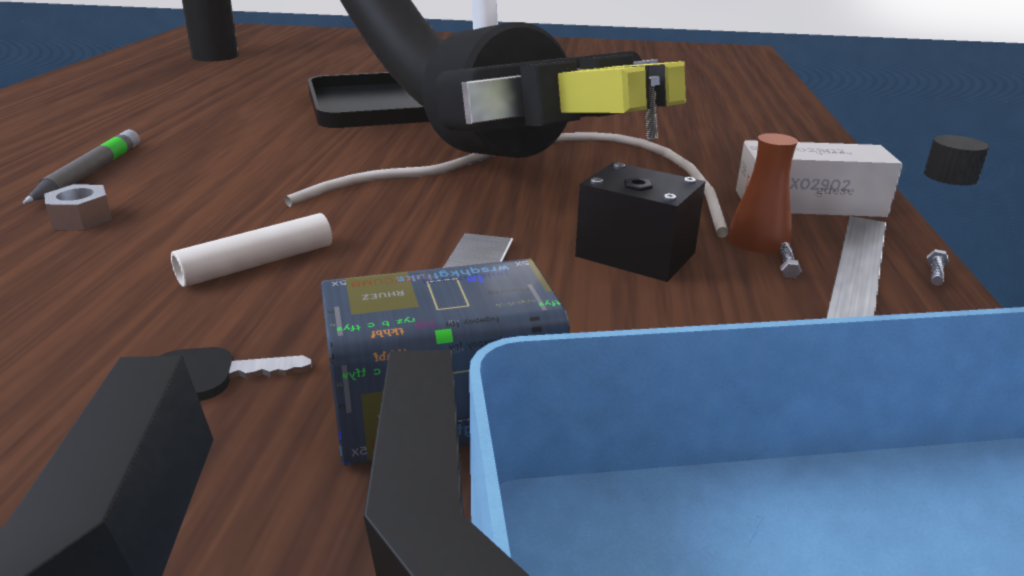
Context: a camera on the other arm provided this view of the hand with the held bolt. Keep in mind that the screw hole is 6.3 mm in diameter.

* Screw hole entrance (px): [638, 182]
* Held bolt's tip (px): [652, 138]
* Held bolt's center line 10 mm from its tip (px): [651, 114]
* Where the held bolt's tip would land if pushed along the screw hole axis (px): [647, 179]
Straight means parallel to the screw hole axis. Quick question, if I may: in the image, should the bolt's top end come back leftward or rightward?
It should come back 9° rightward.
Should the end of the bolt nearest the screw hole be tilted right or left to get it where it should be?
left
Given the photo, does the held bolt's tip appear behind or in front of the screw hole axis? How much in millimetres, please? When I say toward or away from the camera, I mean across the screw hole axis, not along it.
4 mm behind
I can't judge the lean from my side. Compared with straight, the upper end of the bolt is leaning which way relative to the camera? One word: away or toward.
away
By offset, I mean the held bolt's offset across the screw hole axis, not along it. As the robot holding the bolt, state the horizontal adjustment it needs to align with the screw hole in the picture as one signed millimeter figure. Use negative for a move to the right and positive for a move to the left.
+4 mm
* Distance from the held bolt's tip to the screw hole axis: 5 mm
